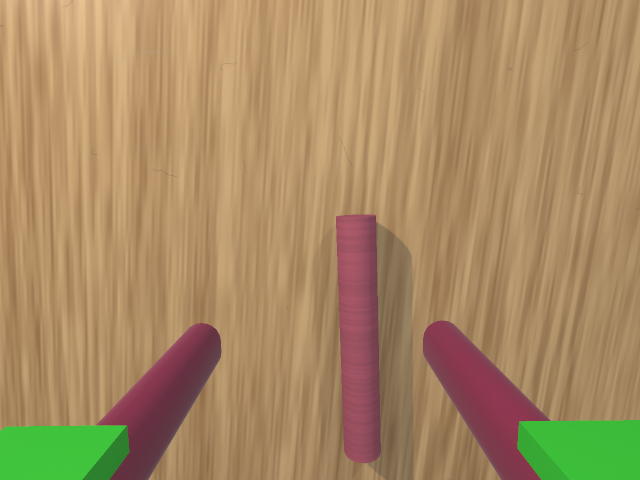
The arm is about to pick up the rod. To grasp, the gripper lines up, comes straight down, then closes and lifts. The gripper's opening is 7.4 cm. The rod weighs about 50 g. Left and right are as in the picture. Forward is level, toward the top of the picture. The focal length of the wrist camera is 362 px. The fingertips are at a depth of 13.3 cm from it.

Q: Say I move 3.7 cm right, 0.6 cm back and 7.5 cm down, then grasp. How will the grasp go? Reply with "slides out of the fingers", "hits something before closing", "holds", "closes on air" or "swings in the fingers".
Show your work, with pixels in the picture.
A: Open fingertips: (321, 301) and (450, 299)
Their height above the table: 1.1 cm
Way in: clear.
The fingers overlap it by 1.1 cm from their tips.
Width at the pads: 2.2 cm
Once gripped, the pads press on it about 5° from head-on.
Weight: about 50 g
Center of mass: (359, 338), 2.2 cm horizontally from the middle of where it's gripped
The pads can hold that.
Answer: holds
